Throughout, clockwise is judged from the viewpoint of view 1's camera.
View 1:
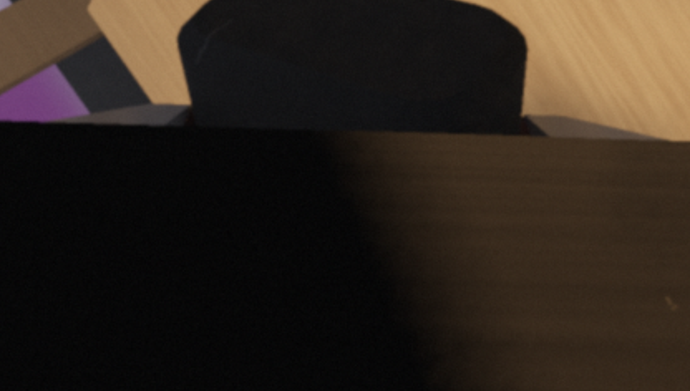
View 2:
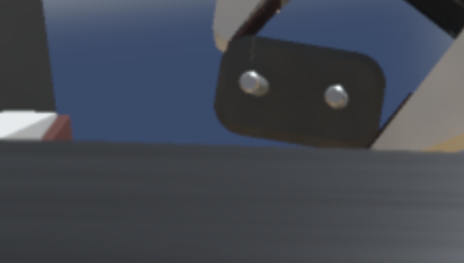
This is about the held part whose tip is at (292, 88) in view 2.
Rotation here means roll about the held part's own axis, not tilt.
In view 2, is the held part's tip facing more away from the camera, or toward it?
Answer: toward
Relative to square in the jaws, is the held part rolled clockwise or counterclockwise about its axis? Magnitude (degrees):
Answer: 29° clockwise
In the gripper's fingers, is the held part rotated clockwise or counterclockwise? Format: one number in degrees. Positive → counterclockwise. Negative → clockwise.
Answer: -29
